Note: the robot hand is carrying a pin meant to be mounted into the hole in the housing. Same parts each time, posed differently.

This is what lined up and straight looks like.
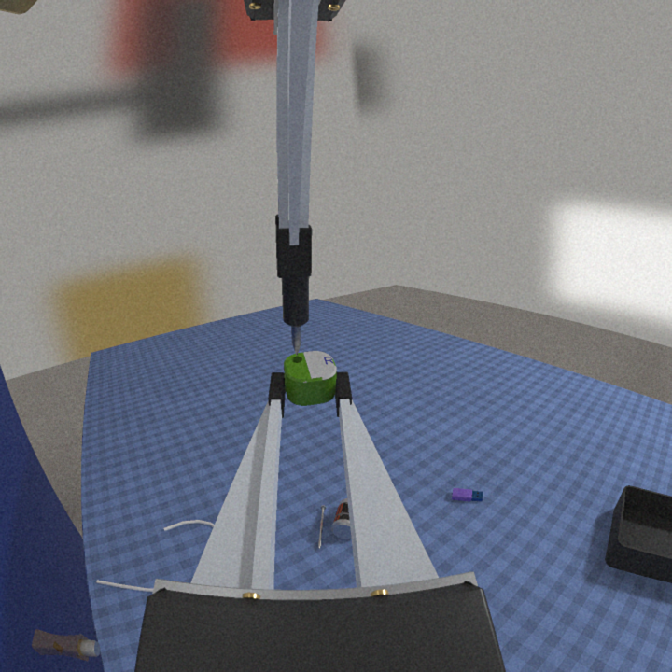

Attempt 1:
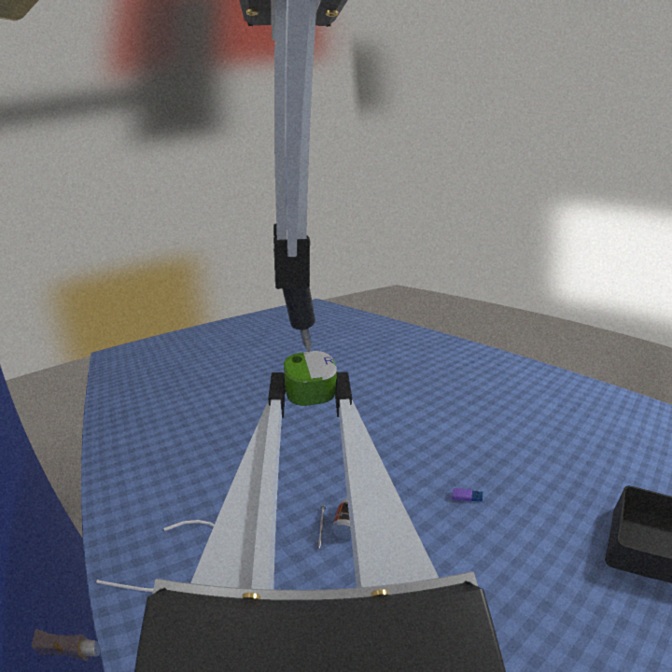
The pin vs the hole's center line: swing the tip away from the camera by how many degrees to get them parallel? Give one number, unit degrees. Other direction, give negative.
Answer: -9

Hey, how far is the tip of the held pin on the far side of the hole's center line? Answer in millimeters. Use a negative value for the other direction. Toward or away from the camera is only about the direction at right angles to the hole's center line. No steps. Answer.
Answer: +5.5

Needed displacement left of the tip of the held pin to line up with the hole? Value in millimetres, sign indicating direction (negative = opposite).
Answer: +6.1

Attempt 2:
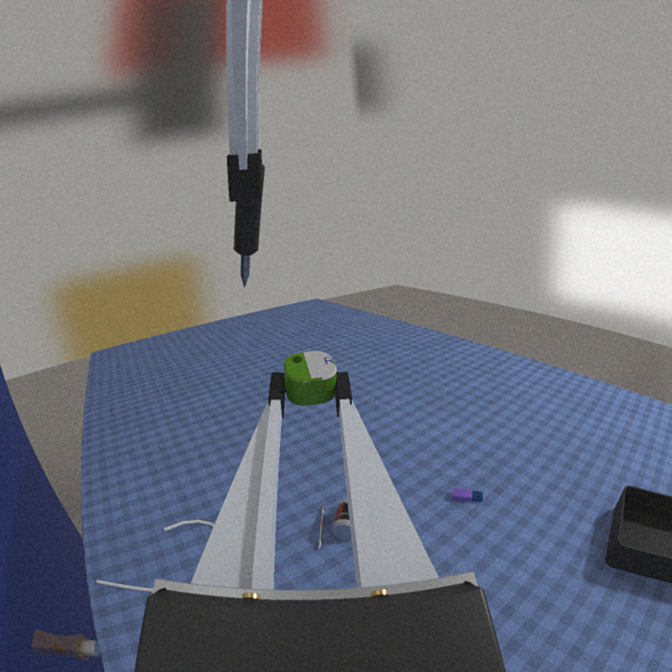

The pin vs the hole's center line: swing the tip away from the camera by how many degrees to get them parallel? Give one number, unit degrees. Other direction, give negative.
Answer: -1

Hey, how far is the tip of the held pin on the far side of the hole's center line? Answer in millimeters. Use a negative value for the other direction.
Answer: +21.6

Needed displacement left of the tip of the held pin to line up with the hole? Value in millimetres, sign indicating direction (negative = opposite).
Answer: -23.4

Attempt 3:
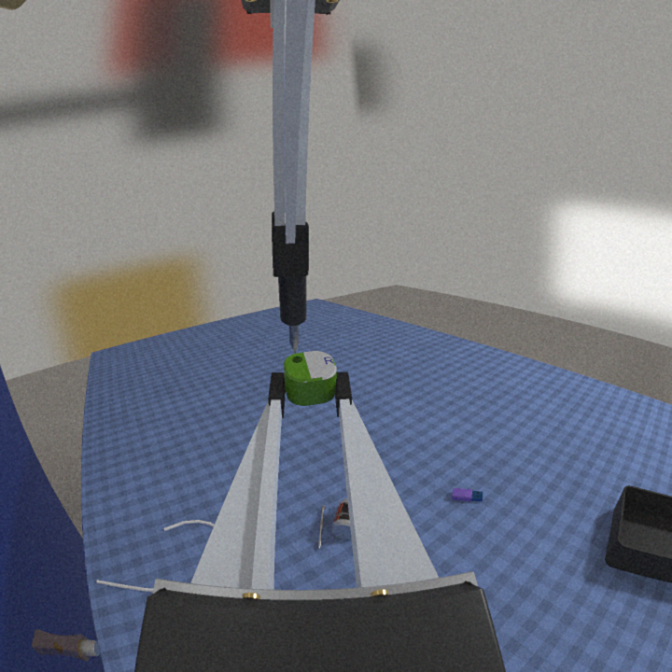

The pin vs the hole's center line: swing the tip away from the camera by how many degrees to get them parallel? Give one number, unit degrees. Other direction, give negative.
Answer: -3

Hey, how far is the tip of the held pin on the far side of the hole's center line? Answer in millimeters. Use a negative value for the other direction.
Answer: -1.9

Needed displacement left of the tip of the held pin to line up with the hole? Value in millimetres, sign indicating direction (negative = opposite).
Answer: -1.0

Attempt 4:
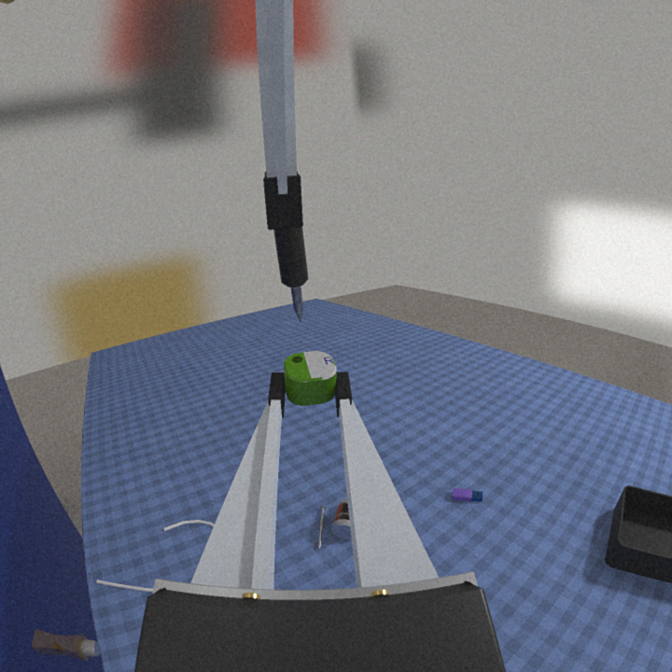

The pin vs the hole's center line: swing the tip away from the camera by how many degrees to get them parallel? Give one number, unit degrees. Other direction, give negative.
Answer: +5

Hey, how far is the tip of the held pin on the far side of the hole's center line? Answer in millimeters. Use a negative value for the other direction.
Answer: -2.4

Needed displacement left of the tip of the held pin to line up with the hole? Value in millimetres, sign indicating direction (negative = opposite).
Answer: +2.0

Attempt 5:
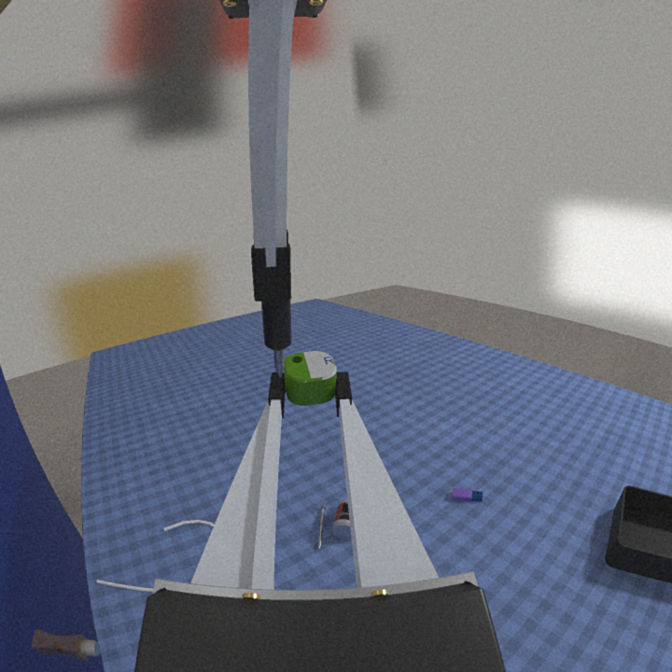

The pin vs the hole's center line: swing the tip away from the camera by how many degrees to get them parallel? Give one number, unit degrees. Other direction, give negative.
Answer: 0

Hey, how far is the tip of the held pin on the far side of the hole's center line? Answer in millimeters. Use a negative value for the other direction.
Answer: -13.5

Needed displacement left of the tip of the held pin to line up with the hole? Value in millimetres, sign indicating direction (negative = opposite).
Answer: -8.4

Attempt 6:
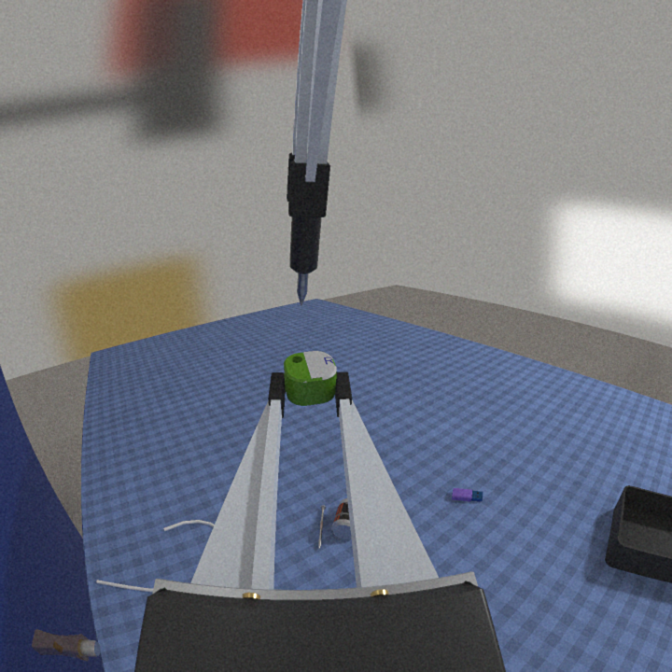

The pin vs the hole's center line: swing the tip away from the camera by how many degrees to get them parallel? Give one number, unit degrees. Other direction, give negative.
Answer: -5

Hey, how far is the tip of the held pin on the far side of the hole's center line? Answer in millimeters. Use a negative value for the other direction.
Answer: +2.0

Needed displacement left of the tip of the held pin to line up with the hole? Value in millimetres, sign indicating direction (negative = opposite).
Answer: +2.5

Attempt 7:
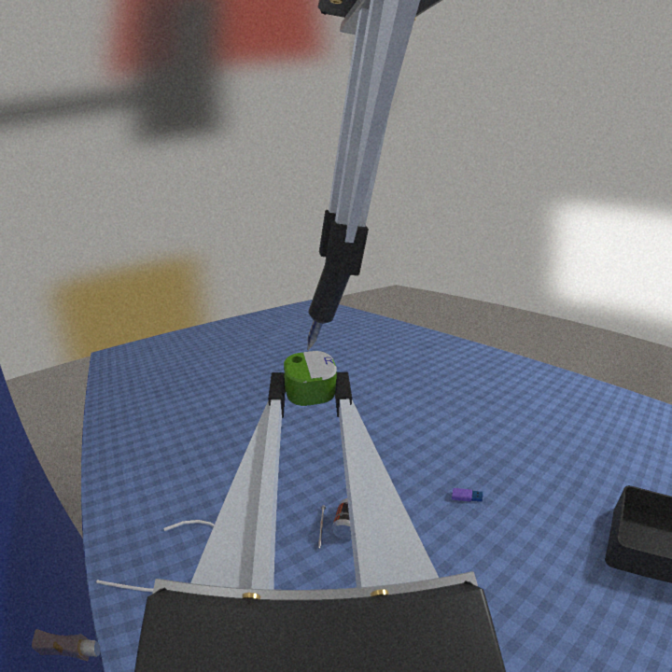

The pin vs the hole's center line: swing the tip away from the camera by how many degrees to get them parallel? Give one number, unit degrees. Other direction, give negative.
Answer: 0

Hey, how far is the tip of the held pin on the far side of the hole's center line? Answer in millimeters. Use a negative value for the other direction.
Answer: -1.1

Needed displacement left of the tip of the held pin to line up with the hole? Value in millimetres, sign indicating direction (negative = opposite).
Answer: +5.3
